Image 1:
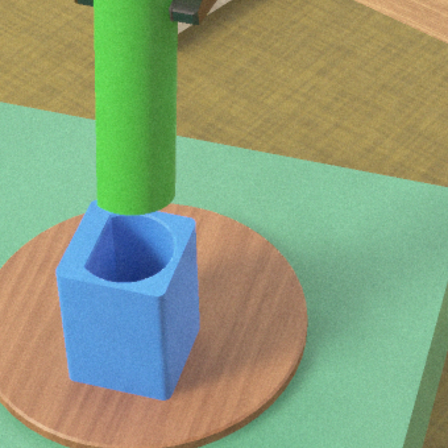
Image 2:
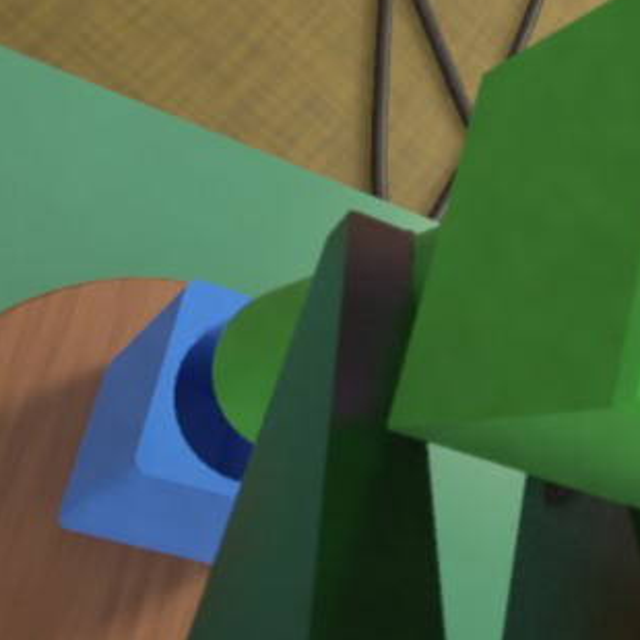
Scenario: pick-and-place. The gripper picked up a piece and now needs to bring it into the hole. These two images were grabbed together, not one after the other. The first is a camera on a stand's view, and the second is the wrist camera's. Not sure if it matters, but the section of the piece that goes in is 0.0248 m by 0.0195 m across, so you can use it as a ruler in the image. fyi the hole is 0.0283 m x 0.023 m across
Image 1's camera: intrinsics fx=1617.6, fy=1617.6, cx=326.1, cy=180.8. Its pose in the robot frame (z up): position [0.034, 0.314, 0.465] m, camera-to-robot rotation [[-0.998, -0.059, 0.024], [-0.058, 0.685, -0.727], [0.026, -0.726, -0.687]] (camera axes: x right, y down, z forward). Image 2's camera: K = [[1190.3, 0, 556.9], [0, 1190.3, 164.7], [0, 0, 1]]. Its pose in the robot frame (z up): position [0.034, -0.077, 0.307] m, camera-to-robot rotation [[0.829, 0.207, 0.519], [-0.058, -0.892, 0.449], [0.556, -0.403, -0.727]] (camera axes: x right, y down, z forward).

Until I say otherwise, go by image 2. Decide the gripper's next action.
Swing the piece's back end 11.7 degrees up in the image, pivoting on its leading end. Move the piece 0.0026 m right and 0.0016 m up in the image. Then guide it straight in.
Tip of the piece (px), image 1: [132, 192]
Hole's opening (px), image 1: [126, 246]
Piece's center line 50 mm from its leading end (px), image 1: [132, 37]
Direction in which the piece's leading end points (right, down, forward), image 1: [-0.06, 0.85, 0.53]
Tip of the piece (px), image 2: [293, 369]
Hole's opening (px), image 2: [258, 398]
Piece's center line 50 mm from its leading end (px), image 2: [443, 335]
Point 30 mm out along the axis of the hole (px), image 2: [333, 345]
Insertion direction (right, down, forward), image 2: [-0.56, 0.40, 0.73]
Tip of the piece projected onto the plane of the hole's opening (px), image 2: [242, 405]
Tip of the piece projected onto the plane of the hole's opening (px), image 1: [136, 243]
